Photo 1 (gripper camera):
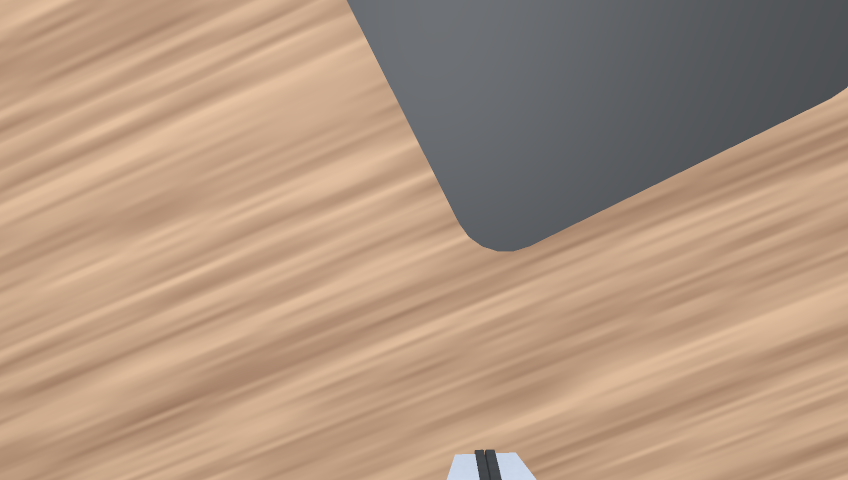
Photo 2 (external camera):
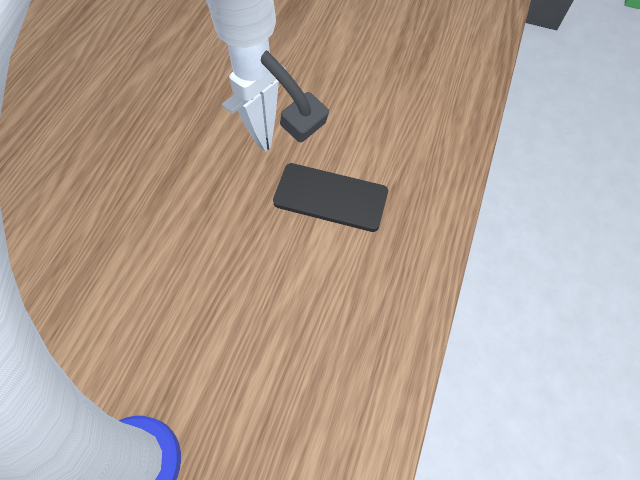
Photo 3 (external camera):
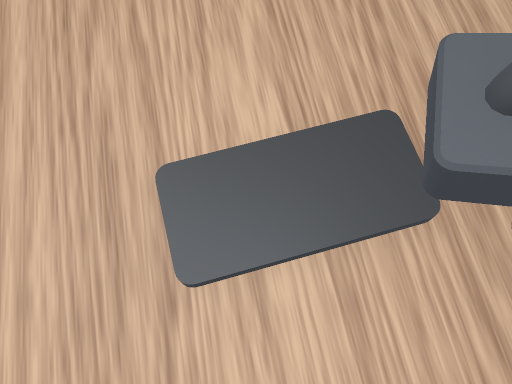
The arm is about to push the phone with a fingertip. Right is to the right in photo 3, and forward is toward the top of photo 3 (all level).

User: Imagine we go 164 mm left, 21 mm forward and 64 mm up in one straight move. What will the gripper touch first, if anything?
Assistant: Nothing
